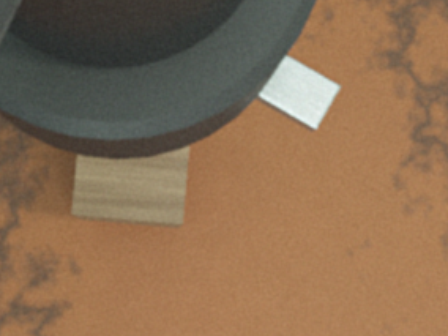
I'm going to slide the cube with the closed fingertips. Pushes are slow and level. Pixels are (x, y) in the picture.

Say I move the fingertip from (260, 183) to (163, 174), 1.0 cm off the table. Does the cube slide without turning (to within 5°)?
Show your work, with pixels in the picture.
In the picture, it goes mostly left.
The center of mass is at (133, 170).
The push's line passes through the center of mass.
Pushing left, through the center of mass, slides it with almost no turn.
Answer: Yes.
